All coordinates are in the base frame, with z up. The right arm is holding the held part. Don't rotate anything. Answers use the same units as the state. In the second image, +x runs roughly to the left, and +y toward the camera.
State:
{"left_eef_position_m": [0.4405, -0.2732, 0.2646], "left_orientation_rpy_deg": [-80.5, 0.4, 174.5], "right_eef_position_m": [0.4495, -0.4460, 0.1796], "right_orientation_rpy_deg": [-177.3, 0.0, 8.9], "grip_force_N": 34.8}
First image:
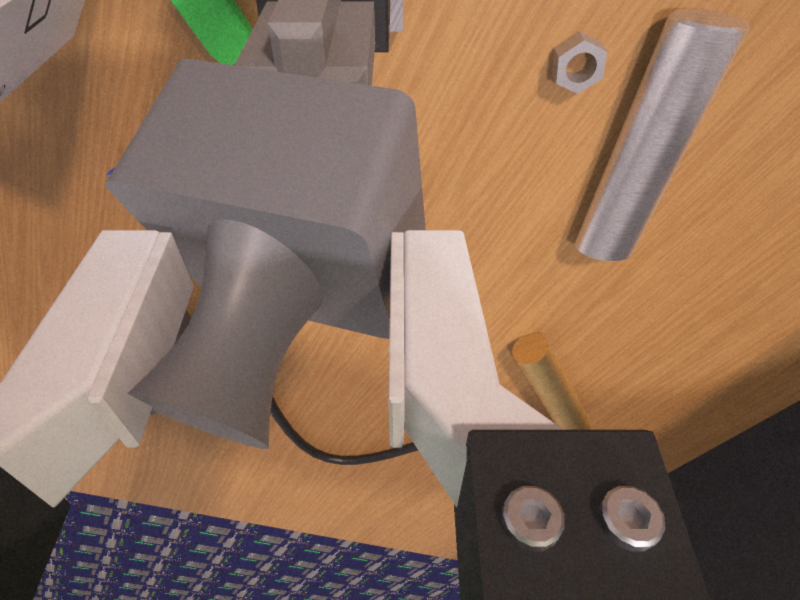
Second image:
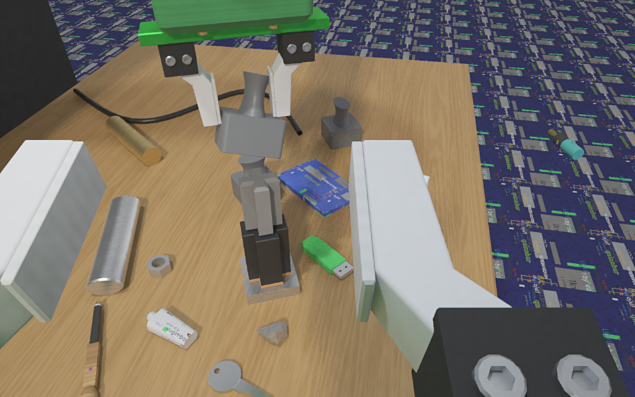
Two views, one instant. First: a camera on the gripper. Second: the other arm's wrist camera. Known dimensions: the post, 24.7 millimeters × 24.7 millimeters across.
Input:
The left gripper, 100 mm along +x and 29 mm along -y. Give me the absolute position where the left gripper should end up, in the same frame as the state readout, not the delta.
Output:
[0.5405, -0.3022, 0.2646]
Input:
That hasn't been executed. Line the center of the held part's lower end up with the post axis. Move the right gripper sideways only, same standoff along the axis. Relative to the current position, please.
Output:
[-0.0050, -0.0004, 0.0000]
